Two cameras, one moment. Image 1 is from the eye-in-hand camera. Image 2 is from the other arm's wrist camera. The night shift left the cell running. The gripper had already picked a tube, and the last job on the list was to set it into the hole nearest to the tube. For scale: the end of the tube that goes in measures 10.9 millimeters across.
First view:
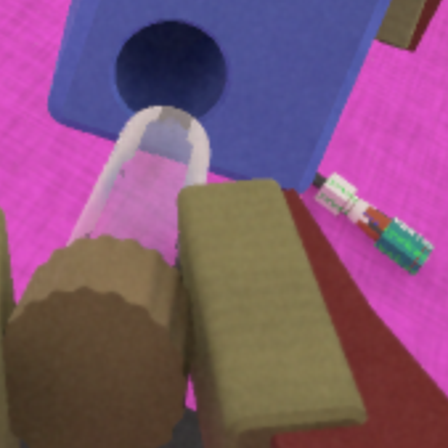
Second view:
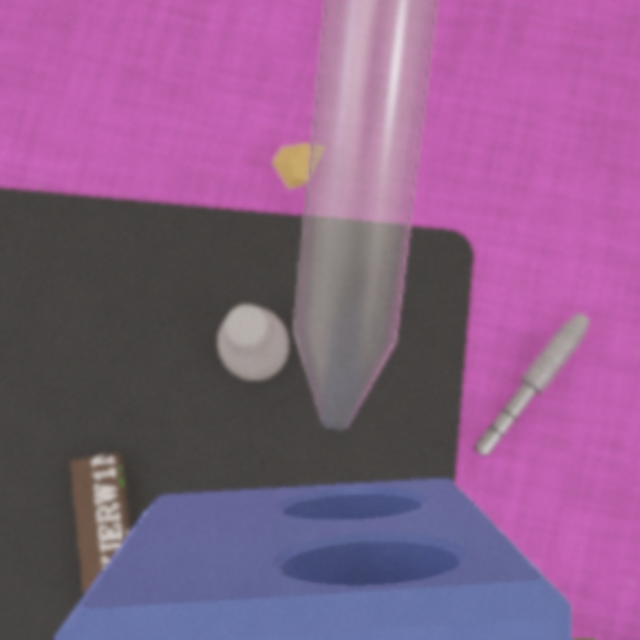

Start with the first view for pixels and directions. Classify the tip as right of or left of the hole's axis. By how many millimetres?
0.2 mm left
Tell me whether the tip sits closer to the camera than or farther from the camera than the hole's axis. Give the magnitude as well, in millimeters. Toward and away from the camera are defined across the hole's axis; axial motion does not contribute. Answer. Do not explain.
3.9 mm farther
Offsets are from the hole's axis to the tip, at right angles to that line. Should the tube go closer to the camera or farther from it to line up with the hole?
Closer
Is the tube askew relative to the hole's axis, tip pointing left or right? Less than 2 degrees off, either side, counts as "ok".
right
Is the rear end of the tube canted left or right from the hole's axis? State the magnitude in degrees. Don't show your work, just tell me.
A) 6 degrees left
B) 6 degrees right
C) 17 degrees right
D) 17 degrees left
A
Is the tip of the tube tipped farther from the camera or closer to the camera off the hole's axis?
farther
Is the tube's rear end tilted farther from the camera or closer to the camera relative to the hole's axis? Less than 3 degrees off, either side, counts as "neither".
closer
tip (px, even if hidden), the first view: (171, 128)
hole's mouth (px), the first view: (170, 75)
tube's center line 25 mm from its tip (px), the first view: (149, 193)
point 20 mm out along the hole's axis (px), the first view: (172, 143)
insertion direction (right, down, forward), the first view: [0.03, -0.29, 0.96]
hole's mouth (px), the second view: (352, 502)
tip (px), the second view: (334, 425)
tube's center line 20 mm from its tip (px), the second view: (355, 237)
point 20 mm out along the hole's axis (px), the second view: (342, 311)
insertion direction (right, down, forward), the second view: [0.05, 0.99, 0.14]
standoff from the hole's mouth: 7.8 mm
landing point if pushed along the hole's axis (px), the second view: (338, 496)
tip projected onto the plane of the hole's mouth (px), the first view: (170, 103)
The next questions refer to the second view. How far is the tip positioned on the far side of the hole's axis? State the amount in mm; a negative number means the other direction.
3.6
